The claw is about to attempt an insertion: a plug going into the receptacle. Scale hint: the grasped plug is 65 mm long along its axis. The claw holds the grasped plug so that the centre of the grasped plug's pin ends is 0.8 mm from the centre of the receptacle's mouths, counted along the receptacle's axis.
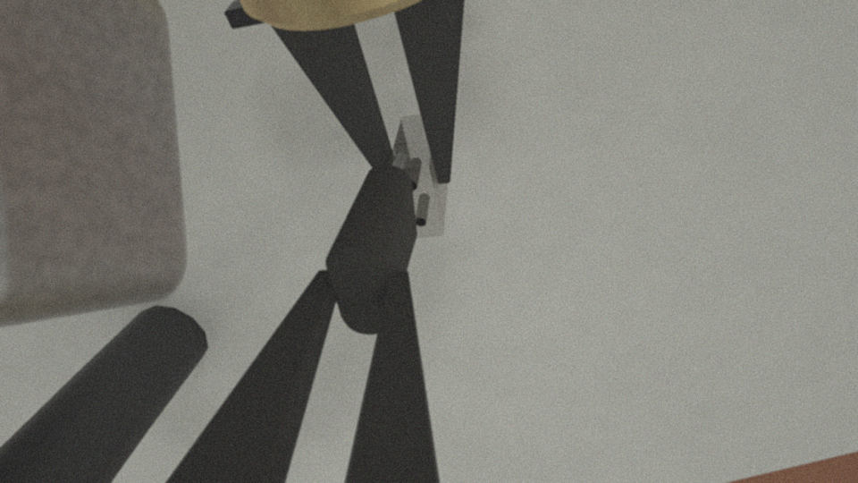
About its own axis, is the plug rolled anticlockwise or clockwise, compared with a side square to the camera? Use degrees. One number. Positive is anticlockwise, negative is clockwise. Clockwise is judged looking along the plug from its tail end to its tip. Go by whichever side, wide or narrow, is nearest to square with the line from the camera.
+23.1

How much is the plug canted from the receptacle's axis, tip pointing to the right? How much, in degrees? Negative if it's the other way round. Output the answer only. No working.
+5.0

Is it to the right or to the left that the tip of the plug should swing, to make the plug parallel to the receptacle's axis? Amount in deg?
5.0° left

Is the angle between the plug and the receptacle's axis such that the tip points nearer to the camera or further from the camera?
nearer

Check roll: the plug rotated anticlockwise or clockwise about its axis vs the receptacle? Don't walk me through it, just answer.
clockwise

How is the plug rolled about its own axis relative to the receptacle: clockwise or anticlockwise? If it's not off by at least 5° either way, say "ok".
clockwise

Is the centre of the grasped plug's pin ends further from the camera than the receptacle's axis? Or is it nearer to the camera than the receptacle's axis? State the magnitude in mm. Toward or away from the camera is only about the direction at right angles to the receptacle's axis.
12.9 mm nearer

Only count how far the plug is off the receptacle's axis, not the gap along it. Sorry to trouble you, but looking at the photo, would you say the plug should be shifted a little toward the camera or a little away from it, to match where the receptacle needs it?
away
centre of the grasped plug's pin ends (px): (404, 177)
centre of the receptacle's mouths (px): (416, 204)
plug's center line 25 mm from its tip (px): (389, 215)
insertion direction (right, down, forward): [0.09, -0.65, 0.75]
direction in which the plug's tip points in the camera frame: [0.18, -0.66, 0.73]
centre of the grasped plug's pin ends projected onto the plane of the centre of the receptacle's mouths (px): (404, 176)
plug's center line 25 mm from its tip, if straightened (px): (396, 215)
